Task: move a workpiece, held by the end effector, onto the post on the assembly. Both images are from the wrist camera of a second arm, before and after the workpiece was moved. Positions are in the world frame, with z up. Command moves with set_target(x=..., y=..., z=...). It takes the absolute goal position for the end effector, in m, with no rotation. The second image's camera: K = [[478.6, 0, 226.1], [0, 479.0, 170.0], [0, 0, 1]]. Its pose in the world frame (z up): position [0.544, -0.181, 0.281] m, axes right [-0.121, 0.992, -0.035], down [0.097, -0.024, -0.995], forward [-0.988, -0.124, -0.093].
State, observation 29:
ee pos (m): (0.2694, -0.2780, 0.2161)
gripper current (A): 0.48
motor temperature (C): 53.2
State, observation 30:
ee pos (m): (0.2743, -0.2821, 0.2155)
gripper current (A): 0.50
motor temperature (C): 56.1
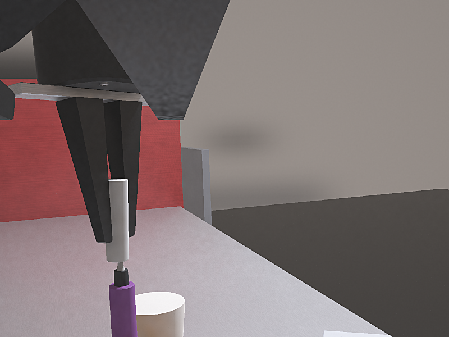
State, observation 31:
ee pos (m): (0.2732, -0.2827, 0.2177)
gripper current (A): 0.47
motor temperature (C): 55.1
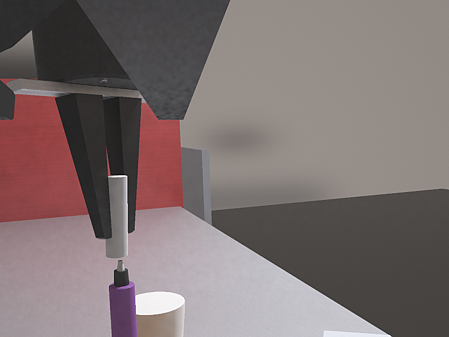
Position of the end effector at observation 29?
(0.2694, -0.2780, 0.2161)
